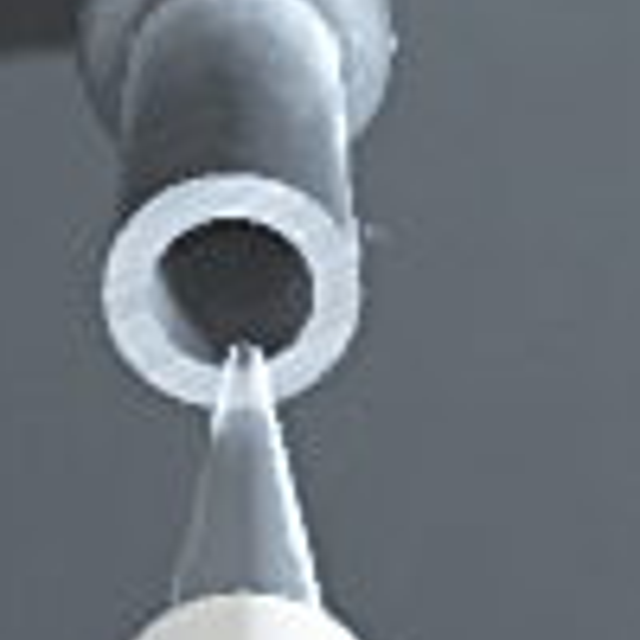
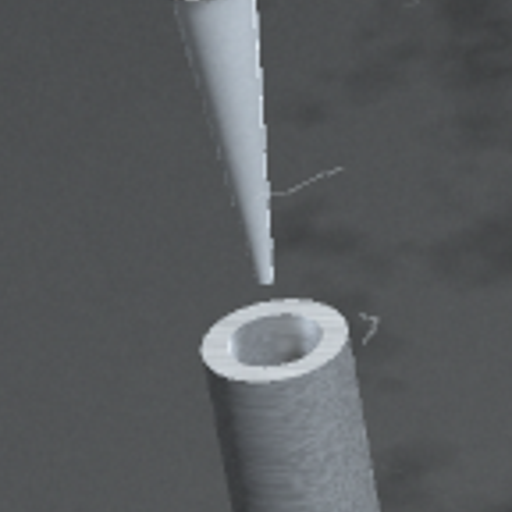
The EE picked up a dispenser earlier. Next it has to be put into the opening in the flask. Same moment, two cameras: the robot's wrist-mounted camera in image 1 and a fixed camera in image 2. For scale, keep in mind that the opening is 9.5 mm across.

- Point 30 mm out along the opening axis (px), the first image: (229, 559)
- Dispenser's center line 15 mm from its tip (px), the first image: (244, 487)

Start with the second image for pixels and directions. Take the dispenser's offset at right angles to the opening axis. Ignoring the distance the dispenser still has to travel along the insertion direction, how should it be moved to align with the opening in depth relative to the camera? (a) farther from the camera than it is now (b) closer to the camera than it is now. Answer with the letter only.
a

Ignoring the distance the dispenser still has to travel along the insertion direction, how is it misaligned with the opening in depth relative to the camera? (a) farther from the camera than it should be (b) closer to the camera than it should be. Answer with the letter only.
b
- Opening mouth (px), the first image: (231, 293)
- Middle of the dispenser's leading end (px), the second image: (265, 280)

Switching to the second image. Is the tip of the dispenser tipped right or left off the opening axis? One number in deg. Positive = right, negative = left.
-0.2
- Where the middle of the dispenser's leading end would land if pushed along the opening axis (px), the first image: (245, 298)
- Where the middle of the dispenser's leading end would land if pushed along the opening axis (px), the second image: (276, 344)
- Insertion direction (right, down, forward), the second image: [0.12, 0.83, 0.54]
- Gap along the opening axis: 7.5 mm
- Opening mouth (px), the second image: (274, 340)
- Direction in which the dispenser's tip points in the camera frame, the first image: [0.00, -0.34, 0.94]
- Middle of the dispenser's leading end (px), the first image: (245, 356)
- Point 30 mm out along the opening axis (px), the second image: (226, 79)
